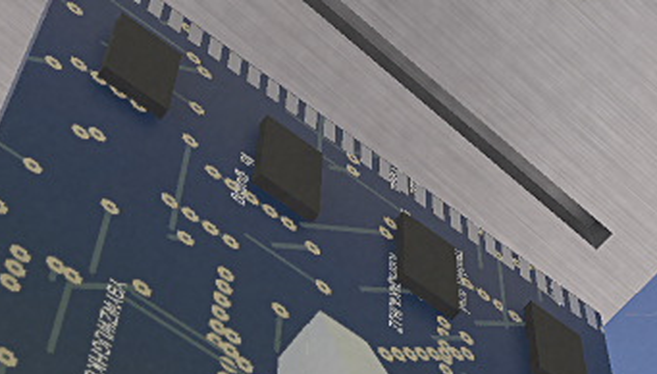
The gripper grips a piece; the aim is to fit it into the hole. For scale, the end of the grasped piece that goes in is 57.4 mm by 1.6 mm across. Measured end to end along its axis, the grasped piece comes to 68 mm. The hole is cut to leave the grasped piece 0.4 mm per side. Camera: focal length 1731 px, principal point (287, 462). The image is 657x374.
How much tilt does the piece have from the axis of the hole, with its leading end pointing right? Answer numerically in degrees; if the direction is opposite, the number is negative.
2
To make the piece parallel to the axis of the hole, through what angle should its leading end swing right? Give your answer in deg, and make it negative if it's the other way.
-2
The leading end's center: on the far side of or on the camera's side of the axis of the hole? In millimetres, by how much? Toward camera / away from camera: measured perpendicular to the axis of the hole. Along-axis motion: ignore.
2 mm to the far side
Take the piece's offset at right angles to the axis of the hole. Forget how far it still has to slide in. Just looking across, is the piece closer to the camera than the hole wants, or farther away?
farther away
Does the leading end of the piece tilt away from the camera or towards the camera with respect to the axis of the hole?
Towards
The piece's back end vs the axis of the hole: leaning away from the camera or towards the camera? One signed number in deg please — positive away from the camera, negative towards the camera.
6
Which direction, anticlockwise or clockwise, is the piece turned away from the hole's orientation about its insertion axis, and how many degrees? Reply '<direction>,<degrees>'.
anticlockwise,3
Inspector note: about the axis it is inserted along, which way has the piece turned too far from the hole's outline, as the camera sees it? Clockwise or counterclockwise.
counterclockwise
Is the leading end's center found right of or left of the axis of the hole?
Left
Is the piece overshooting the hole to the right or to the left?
left
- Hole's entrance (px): (389, 58)
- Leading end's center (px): (349, 143)
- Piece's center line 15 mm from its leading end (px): (346, 224)
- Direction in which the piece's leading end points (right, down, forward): [0.04, -0.58, 0.81]
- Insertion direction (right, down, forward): [0.02, -0.48, 0.87]
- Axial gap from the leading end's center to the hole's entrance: 19 mm
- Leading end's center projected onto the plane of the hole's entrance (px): (346, 80)
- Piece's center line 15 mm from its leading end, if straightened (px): (351, 204)
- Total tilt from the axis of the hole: 7°
